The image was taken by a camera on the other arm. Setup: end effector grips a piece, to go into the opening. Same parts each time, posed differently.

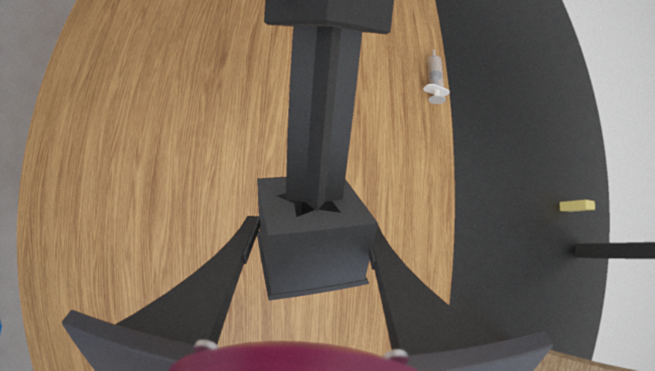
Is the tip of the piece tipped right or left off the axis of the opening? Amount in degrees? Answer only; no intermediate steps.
0°
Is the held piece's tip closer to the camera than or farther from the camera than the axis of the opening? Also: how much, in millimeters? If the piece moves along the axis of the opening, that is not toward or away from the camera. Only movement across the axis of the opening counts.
0.2 mm closer
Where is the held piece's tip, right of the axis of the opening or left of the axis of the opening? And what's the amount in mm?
0.7 mm right
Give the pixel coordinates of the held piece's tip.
(313, 194)
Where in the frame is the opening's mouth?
(311, 198)

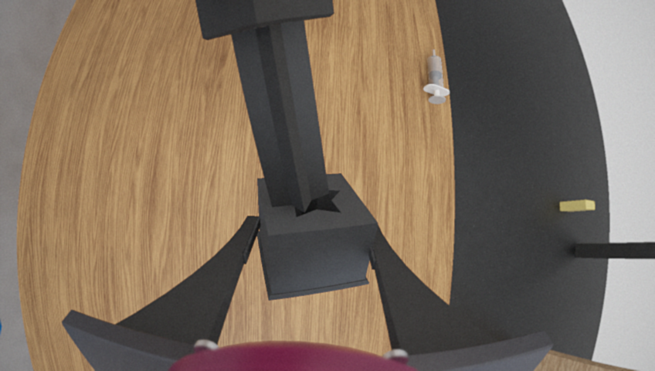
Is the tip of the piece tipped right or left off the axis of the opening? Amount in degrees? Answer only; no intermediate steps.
12° right
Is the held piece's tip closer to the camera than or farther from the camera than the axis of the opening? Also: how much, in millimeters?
2.4 mm closer
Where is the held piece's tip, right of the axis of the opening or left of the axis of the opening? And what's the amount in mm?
4.7 mm left
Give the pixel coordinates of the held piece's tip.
(299, 195)
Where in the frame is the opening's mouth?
(311, 198)

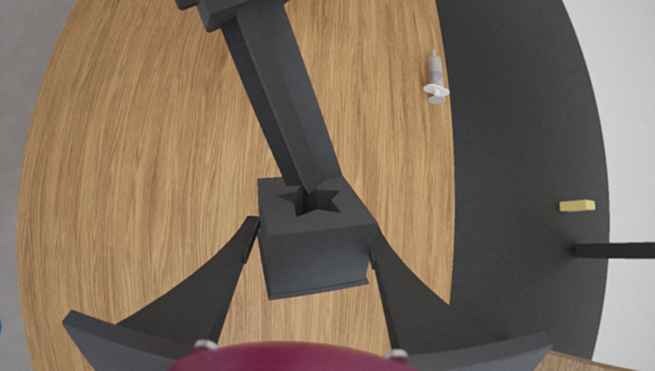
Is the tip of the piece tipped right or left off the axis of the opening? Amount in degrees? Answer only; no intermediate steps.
23° right
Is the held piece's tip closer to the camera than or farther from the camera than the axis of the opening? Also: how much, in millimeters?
2.3 mm closer
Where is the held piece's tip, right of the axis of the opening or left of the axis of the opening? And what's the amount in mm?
1.0 mm right
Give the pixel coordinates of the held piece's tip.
(315, 176)
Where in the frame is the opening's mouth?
(311, 198)
